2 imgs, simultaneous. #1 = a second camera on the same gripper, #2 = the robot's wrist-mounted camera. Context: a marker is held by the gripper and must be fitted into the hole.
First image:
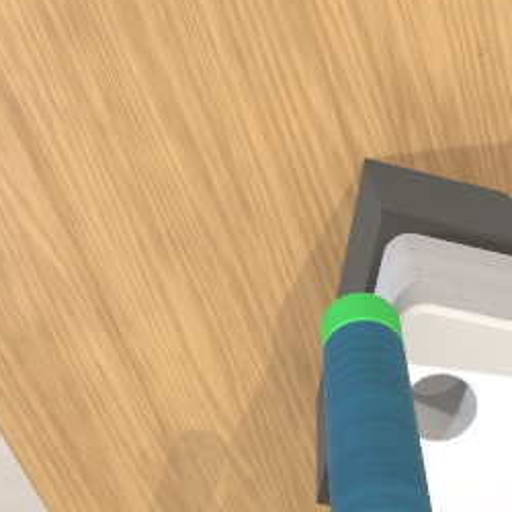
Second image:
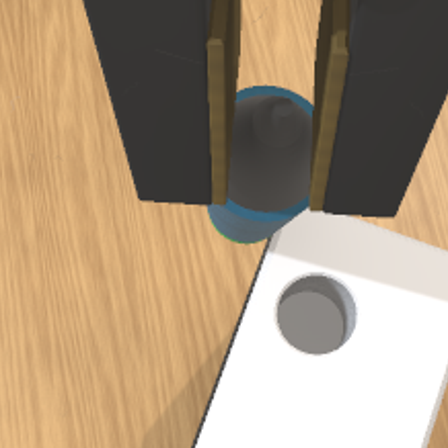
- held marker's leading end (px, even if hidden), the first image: (360, 325)
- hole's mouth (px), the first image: (440, 410)
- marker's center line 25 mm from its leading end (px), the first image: (368, 396)
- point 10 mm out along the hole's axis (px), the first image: (444, 431)
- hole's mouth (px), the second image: (317, 314)
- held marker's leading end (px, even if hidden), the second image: (246, 205)
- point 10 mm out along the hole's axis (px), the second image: (321, 308)
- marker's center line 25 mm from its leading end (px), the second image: (250, 195)
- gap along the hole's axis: 0.2 cm
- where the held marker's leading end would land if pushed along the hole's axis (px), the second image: (246, 207)
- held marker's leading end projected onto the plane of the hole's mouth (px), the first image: (360, 321)
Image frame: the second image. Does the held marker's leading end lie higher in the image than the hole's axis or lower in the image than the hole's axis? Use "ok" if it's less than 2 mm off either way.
higher
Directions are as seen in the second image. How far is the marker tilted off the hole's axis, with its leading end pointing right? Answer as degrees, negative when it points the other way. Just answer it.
-1
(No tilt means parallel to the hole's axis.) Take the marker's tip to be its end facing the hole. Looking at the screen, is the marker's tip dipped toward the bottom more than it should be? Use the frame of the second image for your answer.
No
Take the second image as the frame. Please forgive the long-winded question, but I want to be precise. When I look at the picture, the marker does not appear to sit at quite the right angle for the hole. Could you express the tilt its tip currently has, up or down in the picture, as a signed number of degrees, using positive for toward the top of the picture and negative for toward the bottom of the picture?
+10°
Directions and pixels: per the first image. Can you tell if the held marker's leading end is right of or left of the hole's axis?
left
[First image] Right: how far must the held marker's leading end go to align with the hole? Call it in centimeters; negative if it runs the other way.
+1.5
